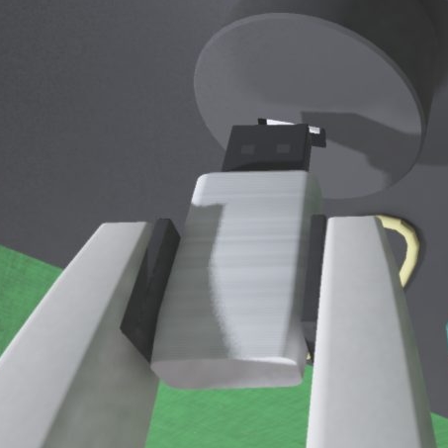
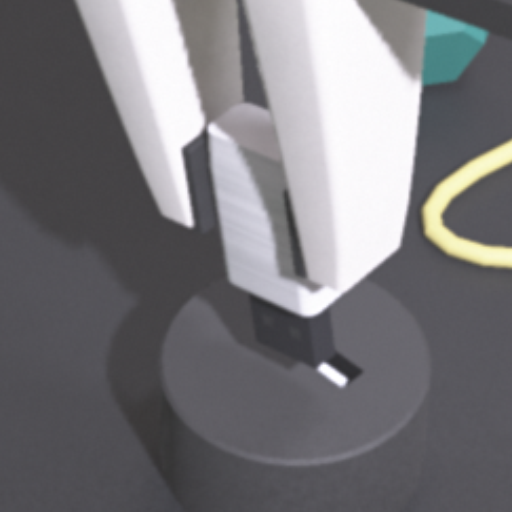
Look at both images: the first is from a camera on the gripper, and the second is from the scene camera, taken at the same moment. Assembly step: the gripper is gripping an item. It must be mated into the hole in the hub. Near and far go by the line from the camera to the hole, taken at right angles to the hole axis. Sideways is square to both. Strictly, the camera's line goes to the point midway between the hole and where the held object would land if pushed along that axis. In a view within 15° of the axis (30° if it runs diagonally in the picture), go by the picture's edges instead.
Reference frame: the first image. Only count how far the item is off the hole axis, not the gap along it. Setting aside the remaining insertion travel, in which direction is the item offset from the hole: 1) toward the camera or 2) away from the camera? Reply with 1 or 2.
1
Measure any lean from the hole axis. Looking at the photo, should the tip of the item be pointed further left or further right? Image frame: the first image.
It should be pointed further right.
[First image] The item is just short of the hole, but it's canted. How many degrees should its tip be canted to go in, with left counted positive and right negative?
-10°
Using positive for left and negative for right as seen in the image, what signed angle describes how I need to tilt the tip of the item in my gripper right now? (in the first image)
-10°
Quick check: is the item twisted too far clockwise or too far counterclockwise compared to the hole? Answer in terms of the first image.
counterclockwise
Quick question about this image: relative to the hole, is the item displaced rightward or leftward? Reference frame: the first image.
It's displaced leftward.
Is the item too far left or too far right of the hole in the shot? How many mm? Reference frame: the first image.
Left, 3 mm
